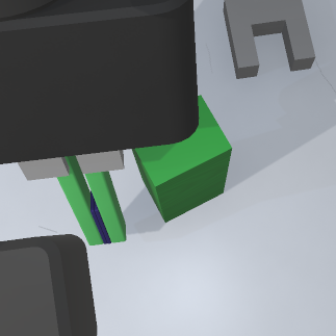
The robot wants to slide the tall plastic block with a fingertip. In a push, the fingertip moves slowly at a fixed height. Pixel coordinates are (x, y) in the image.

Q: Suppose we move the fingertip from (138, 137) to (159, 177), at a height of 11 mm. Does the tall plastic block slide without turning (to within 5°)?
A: No.

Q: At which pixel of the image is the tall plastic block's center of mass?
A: (181, 166)

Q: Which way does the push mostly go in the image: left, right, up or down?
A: down
